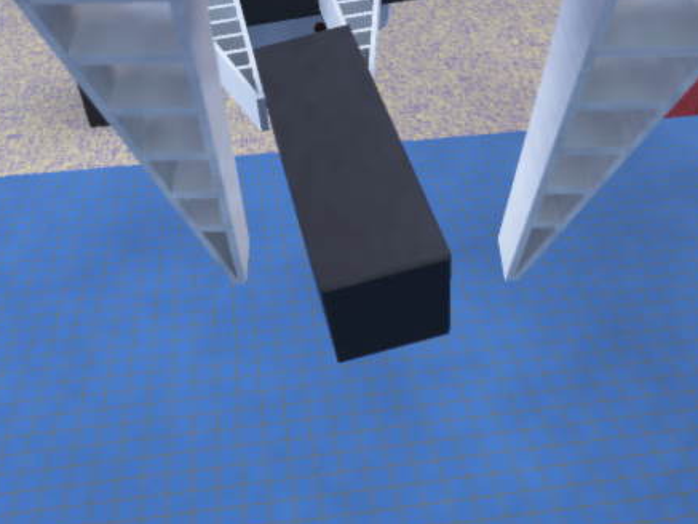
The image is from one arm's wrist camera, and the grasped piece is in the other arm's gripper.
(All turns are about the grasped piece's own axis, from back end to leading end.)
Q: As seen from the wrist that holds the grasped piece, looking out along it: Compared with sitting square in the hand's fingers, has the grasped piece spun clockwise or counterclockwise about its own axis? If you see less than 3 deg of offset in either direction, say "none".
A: clockwise
